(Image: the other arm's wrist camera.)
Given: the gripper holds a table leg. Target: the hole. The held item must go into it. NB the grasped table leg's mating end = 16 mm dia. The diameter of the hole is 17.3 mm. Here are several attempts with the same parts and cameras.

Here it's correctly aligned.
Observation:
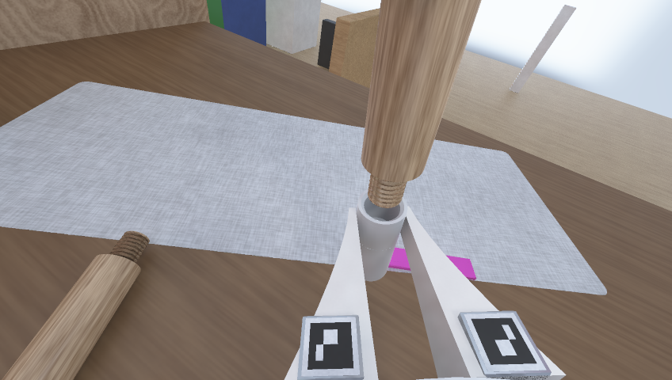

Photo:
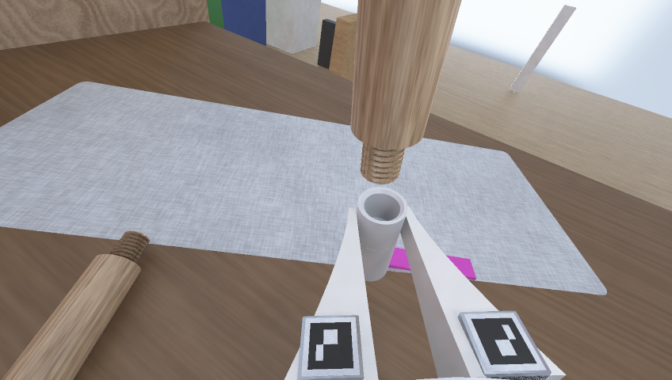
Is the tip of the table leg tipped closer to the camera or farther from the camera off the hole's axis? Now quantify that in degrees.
1 degree farther

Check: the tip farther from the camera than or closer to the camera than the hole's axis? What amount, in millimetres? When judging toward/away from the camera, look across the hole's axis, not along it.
3.4 mm closer
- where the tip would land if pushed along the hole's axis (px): (372, 207)

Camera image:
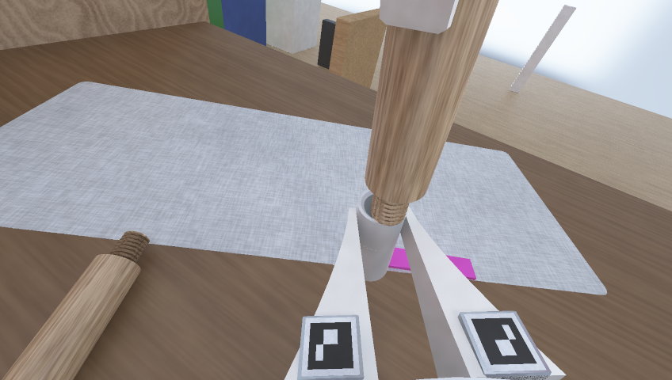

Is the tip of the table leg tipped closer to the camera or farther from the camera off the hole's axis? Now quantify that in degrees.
0 degrees

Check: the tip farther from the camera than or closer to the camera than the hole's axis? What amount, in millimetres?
4.4 mm closer
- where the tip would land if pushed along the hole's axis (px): (387, 213)

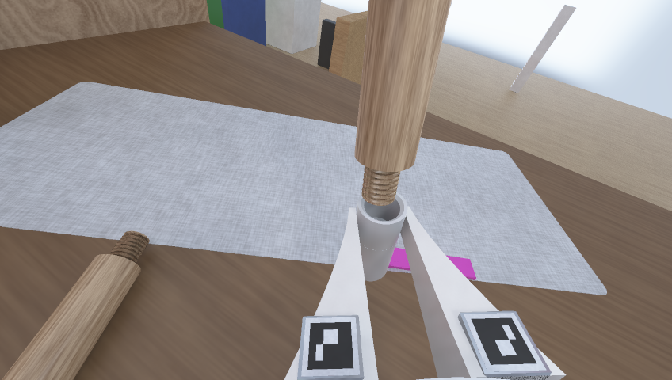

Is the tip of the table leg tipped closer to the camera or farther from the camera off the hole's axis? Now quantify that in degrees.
11 degrees closer

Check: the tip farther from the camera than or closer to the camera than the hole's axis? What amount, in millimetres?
0.9 mm farther
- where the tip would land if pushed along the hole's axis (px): (376, 201)

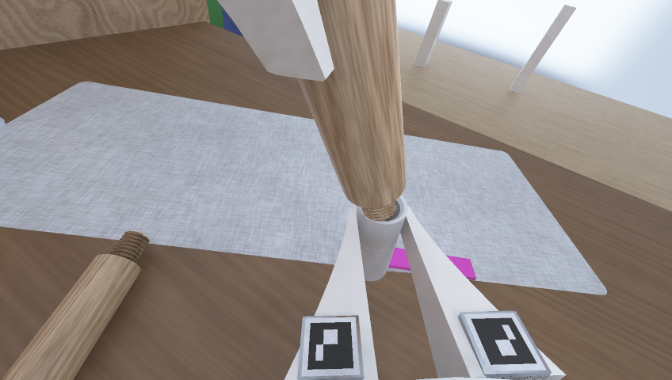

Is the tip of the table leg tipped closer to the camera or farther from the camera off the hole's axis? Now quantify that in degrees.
15 degrees farther

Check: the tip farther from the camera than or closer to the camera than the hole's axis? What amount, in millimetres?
3.6 mm closer
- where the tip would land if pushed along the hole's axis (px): (378, 209)

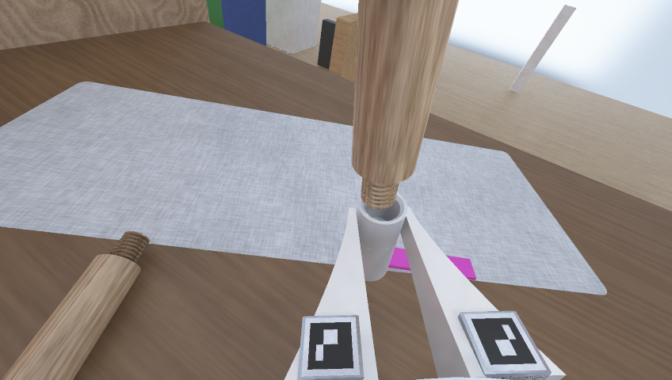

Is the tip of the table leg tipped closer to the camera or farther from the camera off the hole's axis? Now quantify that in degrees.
1 degree farther

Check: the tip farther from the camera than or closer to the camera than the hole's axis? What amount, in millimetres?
1.6 mm closer
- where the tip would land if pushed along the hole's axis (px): (376, 205)

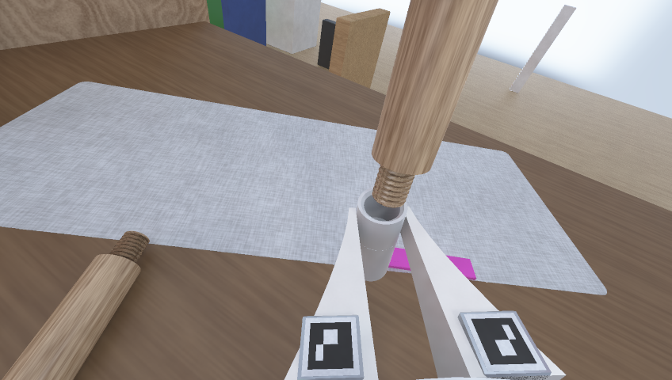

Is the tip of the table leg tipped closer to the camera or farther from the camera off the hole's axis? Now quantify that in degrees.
12 degrees closer

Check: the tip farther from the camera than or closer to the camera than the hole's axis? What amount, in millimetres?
1.1 mm farther
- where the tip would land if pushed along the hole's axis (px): (386, 203)

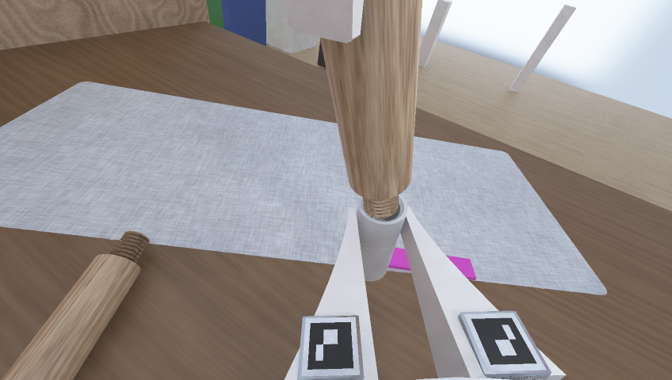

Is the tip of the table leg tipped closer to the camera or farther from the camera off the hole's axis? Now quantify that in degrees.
8 degrees farther

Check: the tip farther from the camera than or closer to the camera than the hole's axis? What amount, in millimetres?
1.9 mm closer
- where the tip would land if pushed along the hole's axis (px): (380, 207)
